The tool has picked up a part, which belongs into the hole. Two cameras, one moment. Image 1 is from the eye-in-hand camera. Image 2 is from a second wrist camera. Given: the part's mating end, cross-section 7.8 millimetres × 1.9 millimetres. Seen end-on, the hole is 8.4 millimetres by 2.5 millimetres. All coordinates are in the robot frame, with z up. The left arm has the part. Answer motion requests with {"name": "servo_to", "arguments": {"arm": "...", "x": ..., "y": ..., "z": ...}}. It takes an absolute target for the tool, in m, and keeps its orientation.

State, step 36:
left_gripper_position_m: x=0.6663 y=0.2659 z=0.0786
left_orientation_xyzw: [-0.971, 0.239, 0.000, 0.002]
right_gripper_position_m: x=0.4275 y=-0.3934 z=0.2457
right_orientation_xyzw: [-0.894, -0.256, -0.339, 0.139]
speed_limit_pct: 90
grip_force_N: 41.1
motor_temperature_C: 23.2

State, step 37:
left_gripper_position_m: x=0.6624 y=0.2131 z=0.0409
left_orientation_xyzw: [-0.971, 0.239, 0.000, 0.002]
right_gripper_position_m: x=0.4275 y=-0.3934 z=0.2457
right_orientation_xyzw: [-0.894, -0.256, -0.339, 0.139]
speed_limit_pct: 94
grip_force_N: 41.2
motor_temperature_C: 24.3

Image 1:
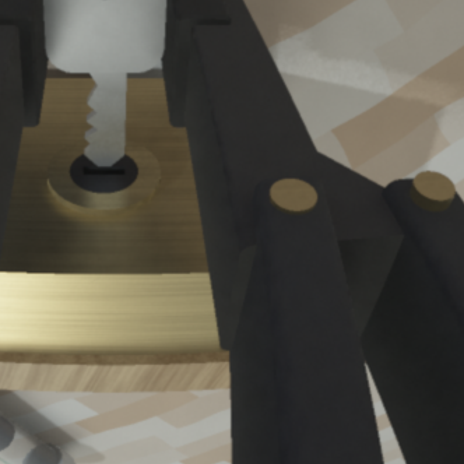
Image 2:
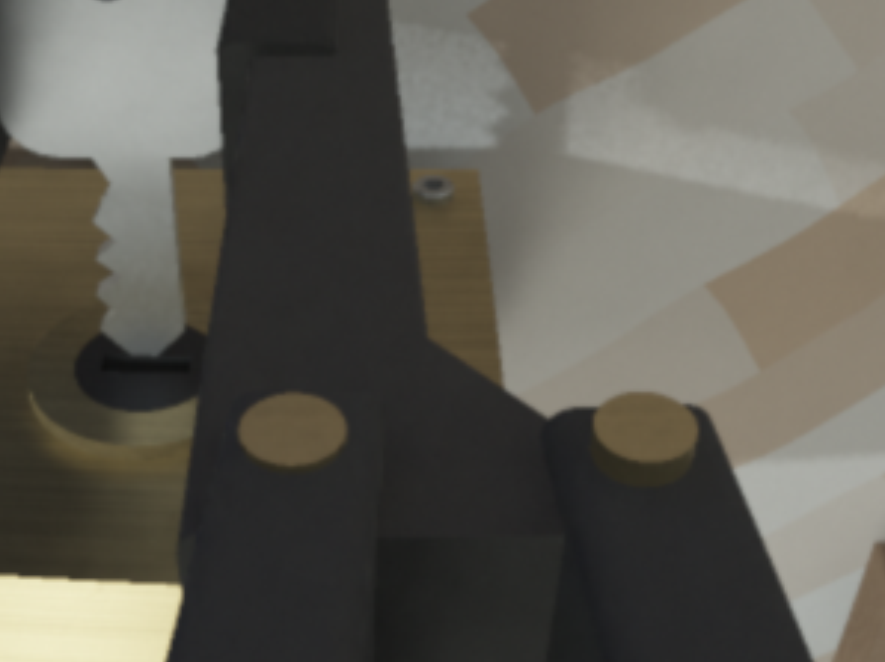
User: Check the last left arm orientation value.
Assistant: [-0.971, 0.239, 0.000, 0.002]

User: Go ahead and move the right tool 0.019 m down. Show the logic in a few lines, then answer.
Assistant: Now at x=0.4275 y=-0.3934 z=0.2457
Move by x=0.0000 y=0.0000 z=-0.0190
x: 0.4275 + 0.0000 = 0.4275
y: -0.3934 + 0.0000 = -0.3934
z: 0.2457 - 0.0190 = 0.2267
Final answer: {"name": "servo_to", "arguments": {"arm": "right", "x": 0.4275, "y": -0.3934, "z": 0.2267}}

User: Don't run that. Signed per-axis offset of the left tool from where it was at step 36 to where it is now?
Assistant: x=-0.0039 y=-0.0528 z=-0.0377
